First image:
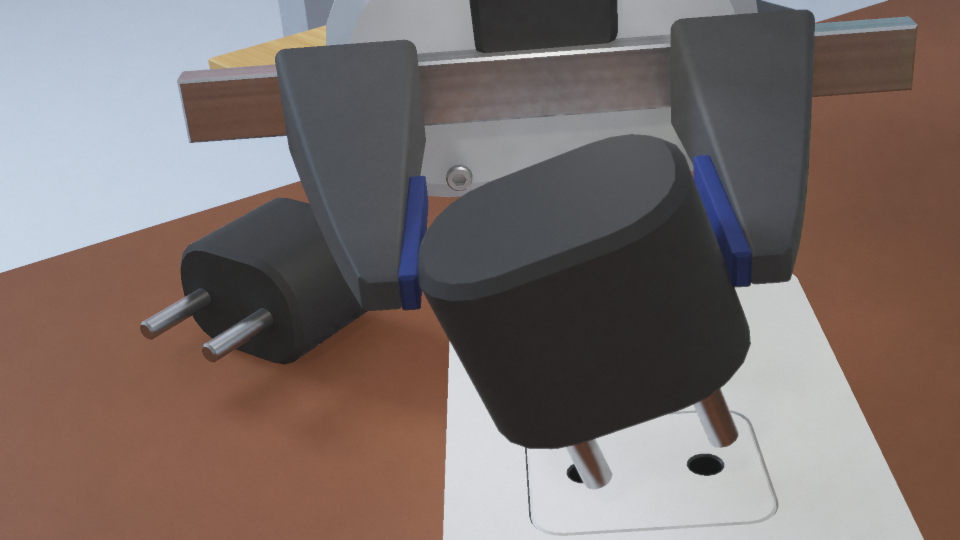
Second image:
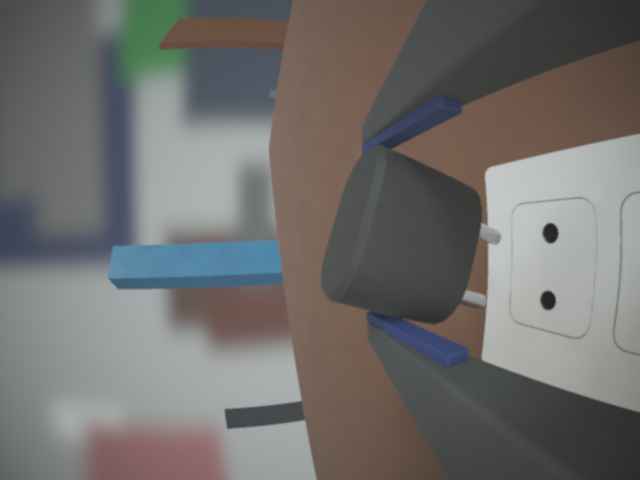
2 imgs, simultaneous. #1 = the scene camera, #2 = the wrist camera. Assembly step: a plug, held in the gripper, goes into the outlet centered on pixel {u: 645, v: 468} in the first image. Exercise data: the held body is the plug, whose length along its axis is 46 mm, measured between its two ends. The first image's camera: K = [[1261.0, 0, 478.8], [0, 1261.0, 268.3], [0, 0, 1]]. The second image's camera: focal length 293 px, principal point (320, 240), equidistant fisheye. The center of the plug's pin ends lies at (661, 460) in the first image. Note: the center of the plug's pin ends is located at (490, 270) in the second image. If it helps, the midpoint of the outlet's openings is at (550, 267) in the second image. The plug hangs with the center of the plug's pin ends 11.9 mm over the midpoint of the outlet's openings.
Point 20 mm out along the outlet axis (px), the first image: (643, 360)
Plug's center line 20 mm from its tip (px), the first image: (614, 357)
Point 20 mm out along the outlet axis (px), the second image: (511, 275)
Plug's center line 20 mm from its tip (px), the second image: (438, 251)
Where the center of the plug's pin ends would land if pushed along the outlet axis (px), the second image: (513, 266)
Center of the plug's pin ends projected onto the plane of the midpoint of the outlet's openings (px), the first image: (662, 525)
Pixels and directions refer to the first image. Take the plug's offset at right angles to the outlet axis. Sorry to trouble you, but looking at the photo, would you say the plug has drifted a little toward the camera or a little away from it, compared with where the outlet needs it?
toward
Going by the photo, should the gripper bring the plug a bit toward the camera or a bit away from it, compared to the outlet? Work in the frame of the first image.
A bit away from the camera, 13.8 mm.
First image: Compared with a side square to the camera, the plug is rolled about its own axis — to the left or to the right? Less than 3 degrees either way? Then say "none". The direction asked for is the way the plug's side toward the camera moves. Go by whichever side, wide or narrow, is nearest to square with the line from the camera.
Left
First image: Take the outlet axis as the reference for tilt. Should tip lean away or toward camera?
toward
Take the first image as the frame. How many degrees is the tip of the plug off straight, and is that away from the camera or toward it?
7°, away from the camera
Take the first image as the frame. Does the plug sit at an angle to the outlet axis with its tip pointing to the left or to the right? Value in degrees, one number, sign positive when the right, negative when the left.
18
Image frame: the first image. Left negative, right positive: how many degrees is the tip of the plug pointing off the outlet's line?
18°
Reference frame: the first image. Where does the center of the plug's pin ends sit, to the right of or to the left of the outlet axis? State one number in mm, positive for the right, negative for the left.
2.4
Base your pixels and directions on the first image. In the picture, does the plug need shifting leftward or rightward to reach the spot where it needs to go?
It needs shifting leftward.
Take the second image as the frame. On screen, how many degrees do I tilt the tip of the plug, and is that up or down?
19°, up
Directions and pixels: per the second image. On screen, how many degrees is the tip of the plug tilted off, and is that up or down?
19°, down
